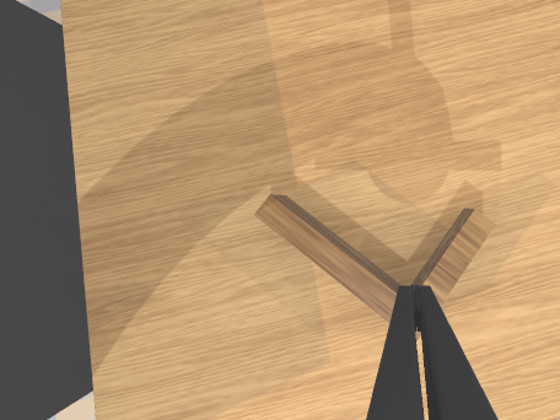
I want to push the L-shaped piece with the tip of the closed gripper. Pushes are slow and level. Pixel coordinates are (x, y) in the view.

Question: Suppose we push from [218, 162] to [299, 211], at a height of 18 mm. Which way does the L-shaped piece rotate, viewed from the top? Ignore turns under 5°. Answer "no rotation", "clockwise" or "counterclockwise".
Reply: no rotation
